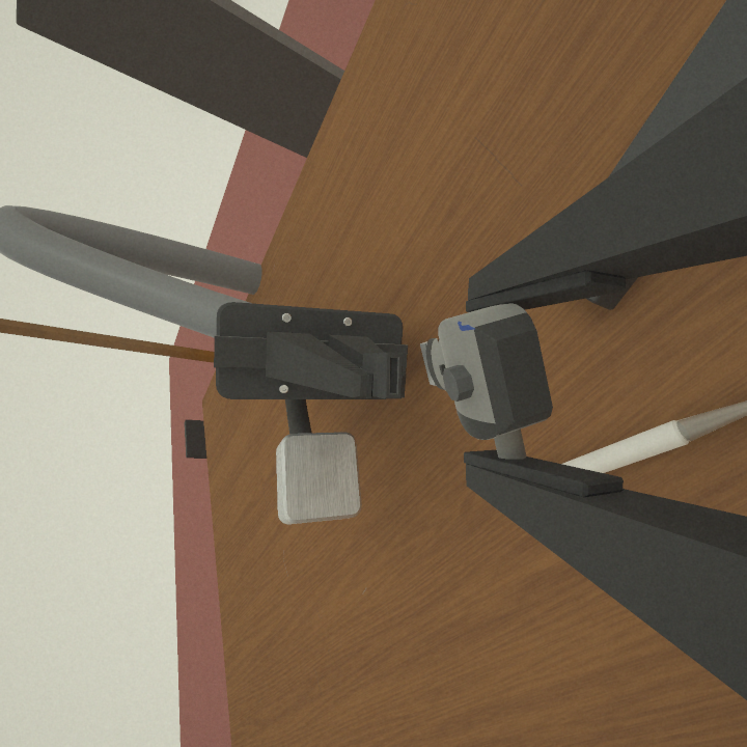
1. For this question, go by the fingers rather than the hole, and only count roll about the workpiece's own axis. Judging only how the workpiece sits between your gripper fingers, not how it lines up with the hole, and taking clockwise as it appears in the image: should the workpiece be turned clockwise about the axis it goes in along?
Yes
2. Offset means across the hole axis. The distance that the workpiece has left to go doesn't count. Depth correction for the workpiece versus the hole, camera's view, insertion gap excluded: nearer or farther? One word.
farther
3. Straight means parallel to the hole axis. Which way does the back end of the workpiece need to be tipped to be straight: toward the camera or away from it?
The back end needs to be tipped away from the camera.
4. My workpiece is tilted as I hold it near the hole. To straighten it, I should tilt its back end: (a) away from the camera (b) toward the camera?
a
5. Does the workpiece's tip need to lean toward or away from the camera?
It needs to lean toward the camera.
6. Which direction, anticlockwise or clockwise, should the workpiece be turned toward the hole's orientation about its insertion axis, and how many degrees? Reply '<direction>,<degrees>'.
clockwise,17.5
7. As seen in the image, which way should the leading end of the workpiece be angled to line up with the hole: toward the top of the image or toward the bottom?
bottom
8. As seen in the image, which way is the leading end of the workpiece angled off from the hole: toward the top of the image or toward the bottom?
top
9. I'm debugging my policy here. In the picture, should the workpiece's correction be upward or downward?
Downward
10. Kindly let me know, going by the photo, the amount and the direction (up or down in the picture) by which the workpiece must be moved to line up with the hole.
Down, 4.0 mm
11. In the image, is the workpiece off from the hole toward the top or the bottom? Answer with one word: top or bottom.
top
